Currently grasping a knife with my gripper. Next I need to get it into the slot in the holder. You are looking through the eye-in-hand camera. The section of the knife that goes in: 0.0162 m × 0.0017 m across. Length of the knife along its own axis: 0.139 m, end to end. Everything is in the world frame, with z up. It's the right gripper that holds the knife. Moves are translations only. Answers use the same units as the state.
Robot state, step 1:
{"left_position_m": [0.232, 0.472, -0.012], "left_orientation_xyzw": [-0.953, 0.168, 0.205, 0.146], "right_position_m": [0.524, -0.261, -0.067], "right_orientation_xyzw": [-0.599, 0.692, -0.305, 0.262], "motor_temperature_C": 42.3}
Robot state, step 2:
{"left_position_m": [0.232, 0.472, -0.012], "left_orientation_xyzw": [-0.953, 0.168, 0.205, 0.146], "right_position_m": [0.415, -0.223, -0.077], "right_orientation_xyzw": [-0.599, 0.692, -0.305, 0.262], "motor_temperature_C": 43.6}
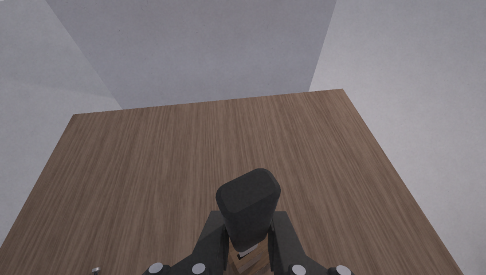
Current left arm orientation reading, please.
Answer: [-0.953, 0.168, 0.205, 0.146]
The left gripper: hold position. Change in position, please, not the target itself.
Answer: [0.000, 0.000, 0.000]
